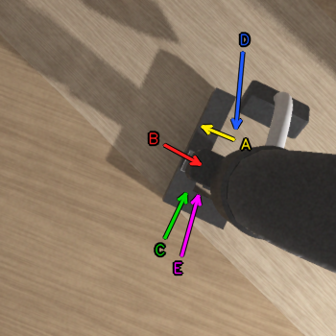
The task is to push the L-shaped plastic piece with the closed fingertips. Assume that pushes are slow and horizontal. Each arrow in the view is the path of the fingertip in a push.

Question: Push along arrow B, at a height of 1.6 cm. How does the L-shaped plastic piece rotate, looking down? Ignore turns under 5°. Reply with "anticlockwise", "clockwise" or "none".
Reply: none
